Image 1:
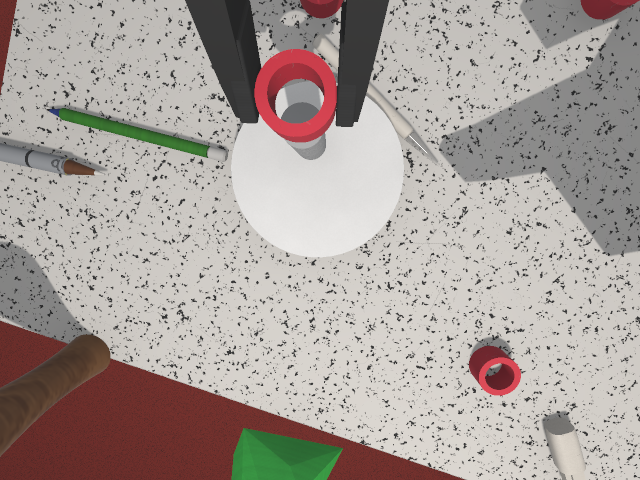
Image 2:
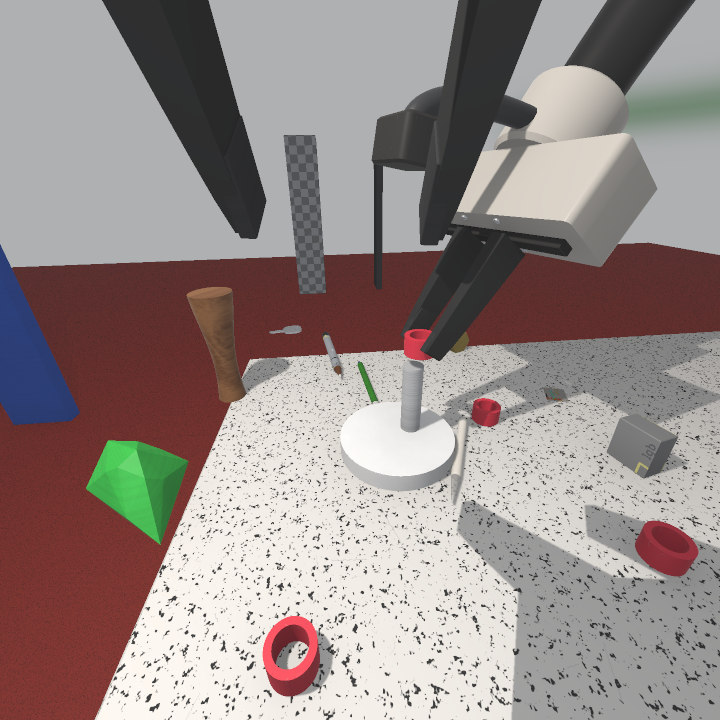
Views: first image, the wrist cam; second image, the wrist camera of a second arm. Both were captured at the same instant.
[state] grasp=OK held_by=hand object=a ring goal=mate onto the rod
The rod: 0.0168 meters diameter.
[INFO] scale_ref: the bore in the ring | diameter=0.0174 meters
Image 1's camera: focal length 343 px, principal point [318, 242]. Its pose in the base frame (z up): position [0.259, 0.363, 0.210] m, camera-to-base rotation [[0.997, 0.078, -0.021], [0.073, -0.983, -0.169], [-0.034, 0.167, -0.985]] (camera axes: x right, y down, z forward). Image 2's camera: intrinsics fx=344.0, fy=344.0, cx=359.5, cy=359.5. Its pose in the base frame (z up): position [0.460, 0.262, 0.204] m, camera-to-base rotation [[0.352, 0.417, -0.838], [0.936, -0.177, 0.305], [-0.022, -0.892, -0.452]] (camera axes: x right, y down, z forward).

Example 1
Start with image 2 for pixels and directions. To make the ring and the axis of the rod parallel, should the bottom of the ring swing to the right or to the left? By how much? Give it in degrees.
0°
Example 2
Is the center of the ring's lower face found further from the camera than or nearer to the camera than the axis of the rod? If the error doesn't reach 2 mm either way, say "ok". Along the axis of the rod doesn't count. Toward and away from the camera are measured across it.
Further
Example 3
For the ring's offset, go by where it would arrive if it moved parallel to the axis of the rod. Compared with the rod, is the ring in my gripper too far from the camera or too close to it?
It's too far from the camera.
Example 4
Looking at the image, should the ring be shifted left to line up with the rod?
Yes
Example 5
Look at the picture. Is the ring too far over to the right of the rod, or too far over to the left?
right
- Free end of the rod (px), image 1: [301, 125]
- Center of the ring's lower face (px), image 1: [300, 105]
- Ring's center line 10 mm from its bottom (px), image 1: [297, 98]
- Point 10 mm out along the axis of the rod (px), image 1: [299, 120]
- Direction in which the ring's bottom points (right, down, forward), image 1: [0.03, -0.17, 0.99]
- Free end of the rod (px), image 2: [413, 365]
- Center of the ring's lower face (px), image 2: [419, 353]
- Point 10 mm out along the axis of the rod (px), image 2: [414, 354]
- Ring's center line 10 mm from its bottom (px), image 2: [420, 341]
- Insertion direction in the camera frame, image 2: [0.02, 0.89, 0.45]
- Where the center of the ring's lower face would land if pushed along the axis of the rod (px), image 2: [419, 364]
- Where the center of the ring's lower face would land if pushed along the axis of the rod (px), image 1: [302, 111]
